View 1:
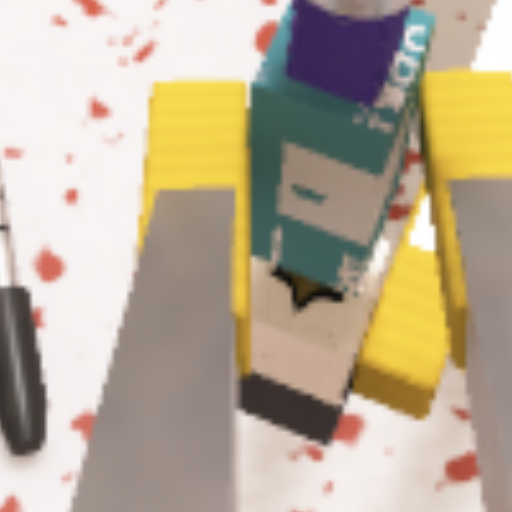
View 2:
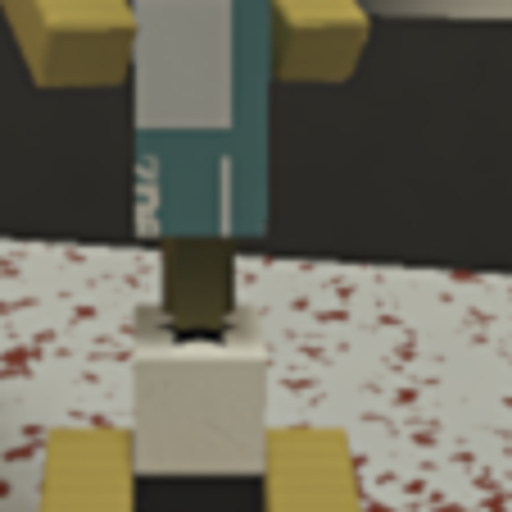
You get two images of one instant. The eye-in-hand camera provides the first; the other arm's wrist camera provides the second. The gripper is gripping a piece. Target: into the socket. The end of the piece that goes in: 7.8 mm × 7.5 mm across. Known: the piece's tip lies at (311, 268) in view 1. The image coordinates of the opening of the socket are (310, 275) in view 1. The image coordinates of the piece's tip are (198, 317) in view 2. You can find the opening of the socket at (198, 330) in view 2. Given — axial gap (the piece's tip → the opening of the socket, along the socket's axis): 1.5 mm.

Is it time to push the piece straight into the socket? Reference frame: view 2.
Yes. It's lined up and straight, so guide it straight in.

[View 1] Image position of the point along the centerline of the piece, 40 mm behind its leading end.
(343, 62)

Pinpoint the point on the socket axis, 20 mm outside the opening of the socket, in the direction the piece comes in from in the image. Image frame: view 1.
(325, 181)

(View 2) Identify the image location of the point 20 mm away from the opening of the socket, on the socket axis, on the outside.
(199, 142)

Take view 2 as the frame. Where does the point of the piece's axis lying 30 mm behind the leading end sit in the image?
(200, 29)

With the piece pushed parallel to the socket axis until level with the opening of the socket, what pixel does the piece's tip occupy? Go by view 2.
(198, 330)

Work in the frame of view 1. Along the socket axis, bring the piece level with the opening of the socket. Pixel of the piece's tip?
(310, 275)
